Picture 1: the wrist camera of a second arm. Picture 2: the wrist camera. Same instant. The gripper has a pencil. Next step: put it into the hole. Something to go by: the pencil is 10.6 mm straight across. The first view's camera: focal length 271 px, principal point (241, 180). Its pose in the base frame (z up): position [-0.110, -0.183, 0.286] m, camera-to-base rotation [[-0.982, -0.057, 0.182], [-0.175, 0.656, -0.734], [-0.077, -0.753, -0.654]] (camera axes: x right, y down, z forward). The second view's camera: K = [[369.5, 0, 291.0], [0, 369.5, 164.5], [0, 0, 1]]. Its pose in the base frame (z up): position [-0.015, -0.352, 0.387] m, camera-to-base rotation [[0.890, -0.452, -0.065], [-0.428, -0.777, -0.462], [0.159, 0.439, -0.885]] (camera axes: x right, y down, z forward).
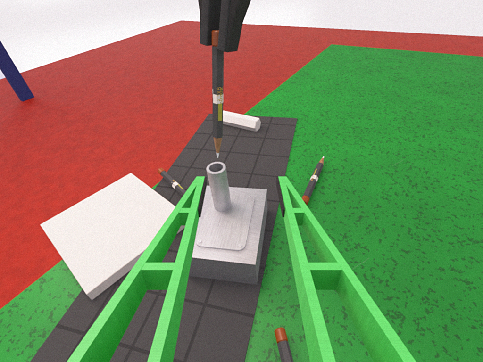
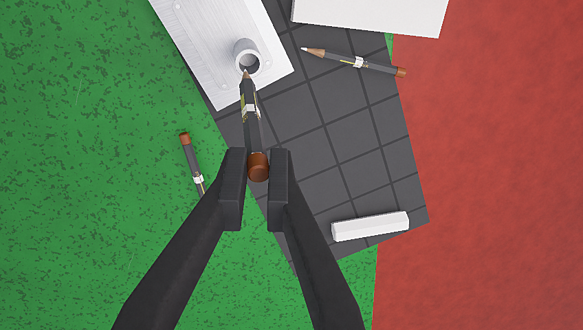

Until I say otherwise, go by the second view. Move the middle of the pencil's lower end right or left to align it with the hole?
Right
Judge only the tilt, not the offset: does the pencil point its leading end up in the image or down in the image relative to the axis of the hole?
Up
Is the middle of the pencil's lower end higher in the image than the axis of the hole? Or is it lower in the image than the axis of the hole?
Lower
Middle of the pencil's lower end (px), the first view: (217, 157)
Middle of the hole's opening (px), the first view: (216, 167)
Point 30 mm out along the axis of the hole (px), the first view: (212, 144)
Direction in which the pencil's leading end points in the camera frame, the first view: [-0.05, 0.85, 0.52]
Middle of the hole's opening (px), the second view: (249, 63)
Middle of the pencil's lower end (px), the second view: (245, 69)
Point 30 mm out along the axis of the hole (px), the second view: (251, 72)
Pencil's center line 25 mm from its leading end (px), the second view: (247, 85)
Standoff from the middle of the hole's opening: 13.9 mm
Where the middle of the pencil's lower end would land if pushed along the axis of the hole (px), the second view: (244, 65)
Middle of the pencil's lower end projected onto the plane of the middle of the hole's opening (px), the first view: (219, 167)
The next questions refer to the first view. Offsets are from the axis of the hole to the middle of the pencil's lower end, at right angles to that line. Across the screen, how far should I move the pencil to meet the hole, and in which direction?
3.6 mm to the left
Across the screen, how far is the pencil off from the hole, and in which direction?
3.6 mm to the right
